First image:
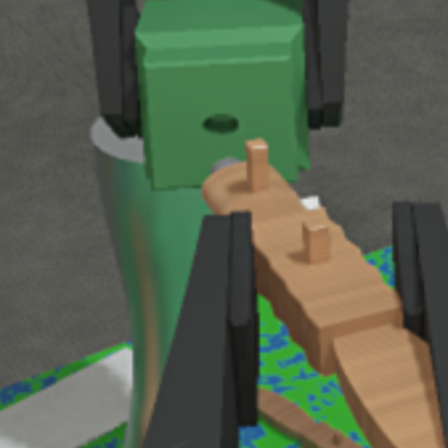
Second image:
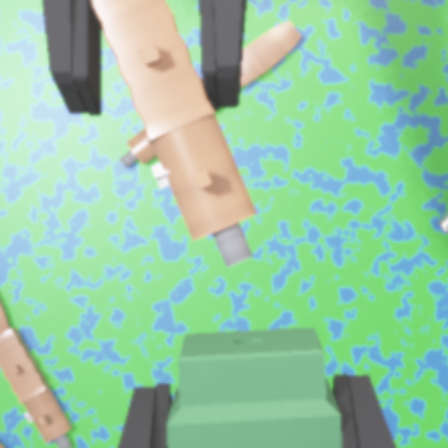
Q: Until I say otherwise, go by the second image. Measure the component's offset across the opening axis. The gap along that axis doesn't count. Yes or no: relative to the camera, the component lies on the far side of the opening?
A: Yes
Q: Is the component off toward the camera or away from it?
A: away
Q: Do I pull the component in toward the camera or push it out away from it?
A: Pull it in toward the camera, 1.4 mm.
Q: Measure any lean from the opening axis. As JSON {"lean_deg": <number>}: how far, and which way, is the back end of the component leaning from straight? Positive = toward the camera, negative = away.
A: {"lean_deg": -4}
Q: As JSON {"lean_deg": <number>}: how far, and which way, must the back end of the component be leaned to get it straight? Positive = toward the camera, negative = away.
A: {"lean_deg": 4}
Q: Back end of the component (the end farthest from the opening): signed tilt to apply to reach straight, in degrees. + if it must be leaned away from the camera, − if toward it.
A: -4°
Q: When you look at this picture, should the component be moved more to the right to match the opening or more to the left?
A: right
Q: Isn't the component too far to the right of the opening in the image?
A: No
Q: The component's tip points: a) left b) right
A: b
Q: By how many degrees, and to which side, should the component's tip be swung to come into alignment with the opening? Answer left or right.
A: 21 degrees, left
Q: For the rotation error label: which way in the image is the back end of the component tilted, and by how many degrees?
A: Left, 21°
